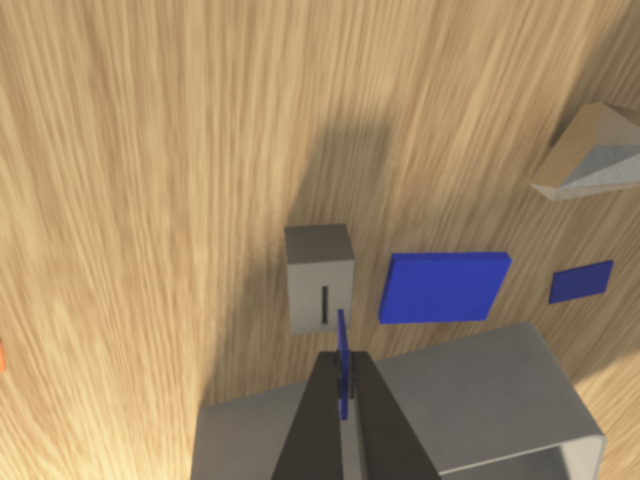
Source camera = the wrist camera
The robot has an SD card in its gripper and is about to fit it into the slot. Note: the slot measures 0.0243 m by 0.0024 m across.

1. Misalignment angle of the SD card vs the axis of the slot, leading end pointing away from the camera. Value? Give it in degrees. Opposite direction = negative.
+25
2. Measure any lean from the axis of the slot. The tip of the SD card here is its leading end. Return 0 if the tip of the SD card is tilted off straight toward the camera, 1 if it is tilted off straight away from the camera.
1
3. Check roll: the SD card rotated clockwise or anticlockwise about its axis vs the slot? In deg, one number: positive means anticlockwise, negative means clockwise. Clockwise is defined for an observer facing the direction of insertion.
-1
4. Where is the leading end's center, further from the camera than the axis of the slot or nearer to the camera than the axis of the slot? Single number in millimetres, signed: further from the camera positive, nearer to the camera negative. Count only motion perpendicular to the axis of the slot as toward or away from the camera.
-14
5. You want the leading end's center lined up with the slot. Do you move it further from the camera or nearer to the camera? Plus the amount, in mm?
further, 14 mm
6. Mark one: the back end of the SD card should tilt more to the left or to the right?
right
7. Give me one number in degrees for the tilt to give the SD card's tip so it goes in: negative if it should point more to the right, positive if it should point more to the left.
+3°
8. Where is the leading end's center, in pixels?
[340, 338]
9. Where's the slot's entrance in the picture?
[325, 306]
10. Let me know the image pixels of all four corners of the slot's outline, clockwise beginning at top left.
[323, 287], [328, 286], [327, 324], [322, 324]
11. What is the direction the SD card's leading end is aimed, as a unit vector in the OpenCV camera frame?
[0.00, -0.24, 0.97]
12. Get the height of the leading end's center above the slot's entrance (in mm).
31 mm
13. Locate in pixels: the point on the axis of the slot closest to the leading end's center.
[335, 363]
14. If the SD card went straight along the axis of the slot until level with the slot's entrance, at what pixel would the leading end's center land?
[329, 282]
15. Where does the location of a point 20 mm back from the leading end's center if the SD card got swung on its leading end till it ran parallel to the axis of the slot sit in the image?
[349, 385]
